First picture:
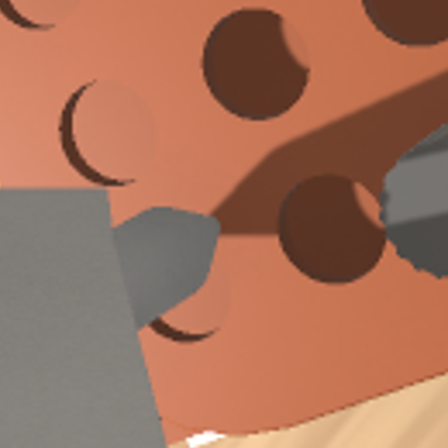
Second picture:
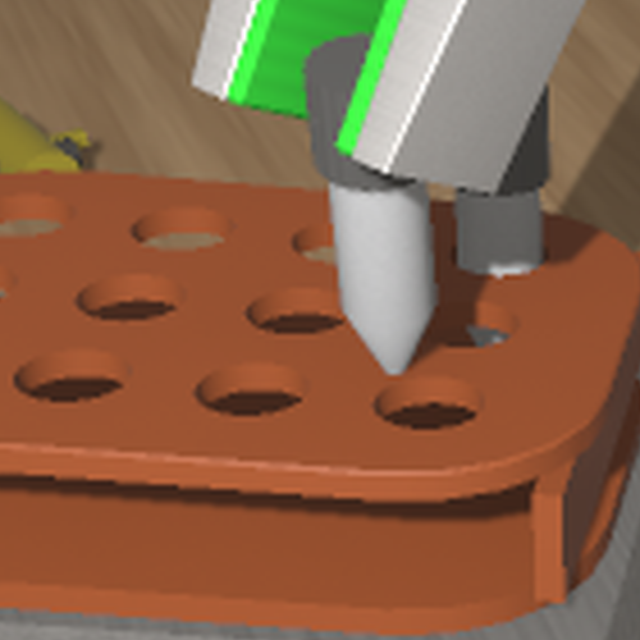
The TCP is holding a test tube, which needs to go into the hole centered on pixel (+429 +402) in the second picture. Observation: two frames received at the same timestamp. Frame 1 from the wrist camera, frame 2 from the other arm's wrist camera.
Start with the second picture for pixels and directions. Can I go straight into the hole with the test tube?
Not yet. Swing the test tube's rear end 9° to the far side, pivoting on its tip. Shift the test tube 3.4 mm right and 7.5 mm to the near side. Then guide it straight in.
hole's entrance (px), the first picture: [180, 291]
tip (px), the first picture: [210, 226]
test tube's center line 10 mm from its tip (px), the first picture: [162, 256]
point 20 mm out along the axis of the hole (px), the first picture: [102, 346]
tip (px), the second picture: [395, 367]
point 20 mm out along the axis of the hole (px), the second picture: [421, 232]
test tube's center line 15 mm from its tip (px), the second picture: [384, 253]
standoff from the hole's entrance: 0.3 mm
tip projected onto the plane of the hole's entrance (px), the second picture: [395, 370]
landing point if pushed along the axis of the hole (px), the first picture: [211, 226]
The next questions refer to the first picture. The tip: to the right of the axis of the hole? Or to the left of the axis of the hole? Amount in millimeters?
right, 3.4 mm
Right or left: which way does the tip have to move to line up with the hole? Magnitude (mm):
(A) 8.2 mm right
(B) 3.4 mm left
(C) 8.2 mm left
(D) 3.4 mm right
B
